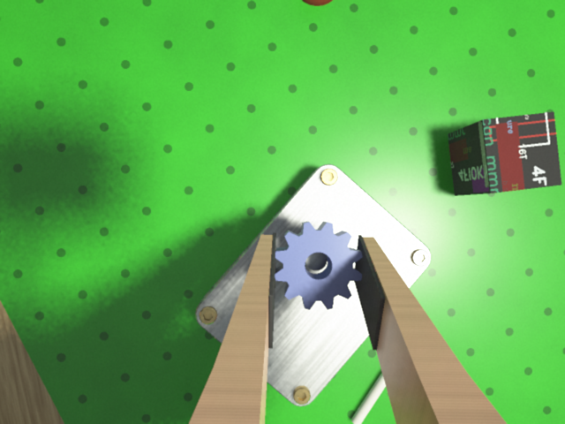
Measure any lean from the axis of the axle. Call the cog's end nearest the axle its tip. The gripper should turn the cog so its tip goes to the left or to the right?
So the tip goes to the left.
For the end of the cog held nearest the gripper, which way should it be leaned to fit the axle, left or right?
right
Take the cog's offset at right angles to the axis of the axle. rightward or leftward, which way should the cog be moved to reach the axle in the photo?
rightward
